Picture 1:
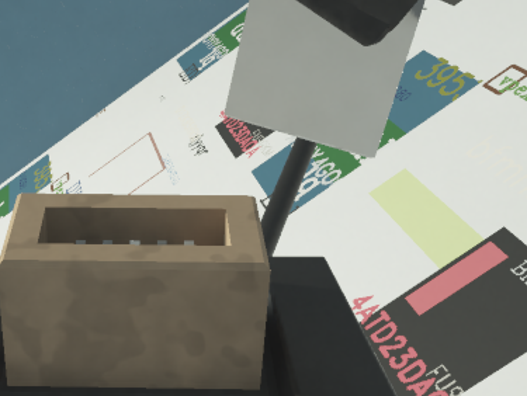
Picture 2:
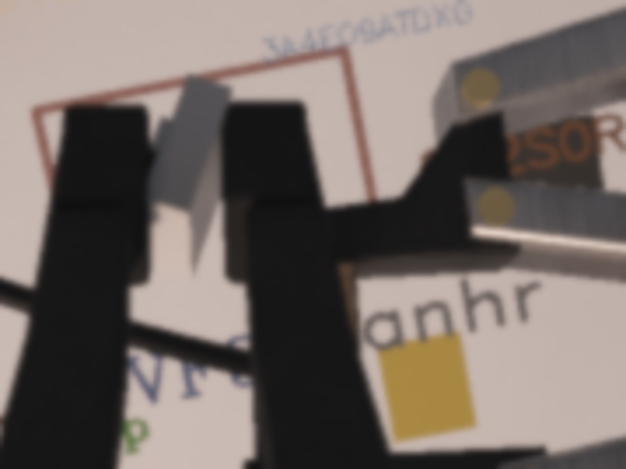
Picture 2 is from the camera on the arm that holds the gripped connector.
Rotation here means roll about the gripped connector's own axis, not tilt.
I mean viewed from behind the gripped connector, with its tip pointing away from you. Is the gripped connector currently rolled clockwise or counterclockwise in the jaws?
clockwise

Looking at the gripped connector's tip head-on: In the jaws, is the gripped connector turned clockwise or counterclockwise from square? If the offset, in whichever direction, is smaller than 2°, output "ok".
counterclockwise

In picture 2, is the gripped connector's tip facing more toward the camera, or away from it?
away
